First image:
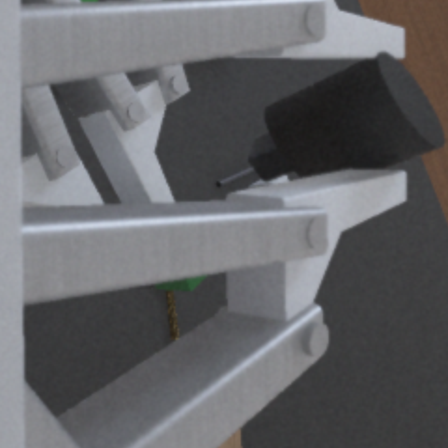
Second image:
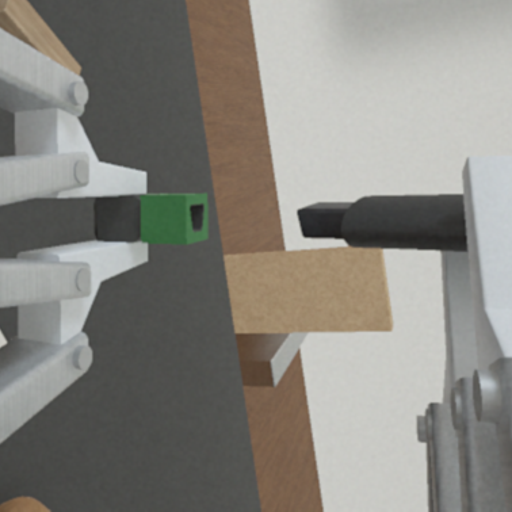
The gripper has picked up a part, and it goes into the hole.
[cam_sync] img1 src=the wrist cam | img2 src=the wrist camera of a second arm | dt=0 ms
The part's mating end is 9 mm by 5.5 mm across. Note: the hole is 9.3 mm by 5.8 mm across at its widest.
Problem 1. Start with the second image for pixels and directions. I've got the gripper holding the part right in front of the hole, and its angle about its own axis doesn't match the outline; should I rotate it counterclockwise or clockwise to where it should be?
Rotate it 6° clockwise.

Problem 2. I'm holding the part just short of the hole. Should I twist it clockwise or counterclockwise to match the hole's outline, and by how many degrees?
Clockwise, 6 degrees.

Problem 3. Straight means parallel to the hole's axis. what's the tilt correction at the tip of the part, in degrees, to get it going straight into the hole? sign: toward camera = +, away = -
+15°

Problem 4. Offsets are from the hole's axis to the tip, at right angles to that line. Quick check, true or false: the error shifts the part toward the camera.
True

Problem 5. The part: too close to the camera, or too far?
Too close

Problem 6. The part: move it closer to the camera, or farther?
Farther
